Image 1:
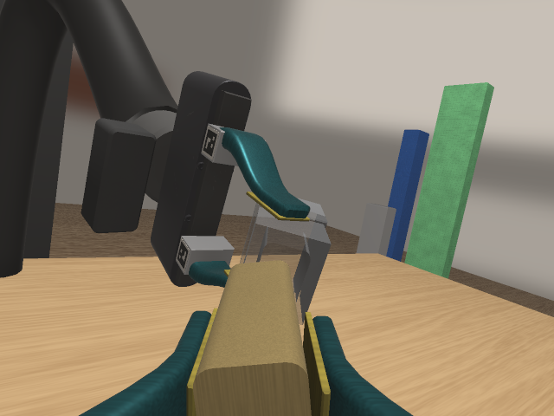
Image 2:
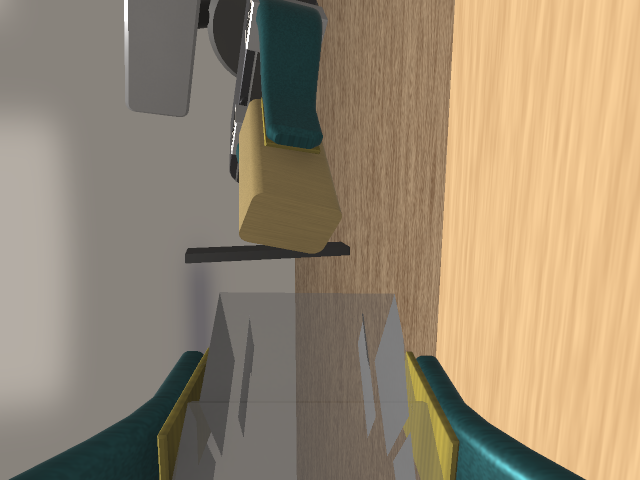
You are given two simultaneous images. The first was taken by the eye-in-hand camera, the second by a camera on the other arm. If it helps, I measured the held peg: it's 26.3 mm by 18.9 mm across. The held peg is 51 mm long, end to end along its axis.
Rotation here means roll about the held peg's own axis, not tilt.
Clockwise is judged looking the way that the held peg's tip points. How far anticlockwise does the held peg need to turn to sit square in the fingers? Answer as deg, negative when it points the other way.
-8
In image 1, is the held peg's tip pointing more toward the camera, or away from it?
away
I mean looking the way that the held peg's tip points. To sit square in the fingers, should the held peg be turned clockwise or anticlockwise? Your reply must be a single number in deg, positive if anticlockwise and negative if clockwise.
-8
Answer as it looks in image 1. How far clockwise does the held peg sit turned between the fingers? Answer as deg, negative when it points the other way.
-8
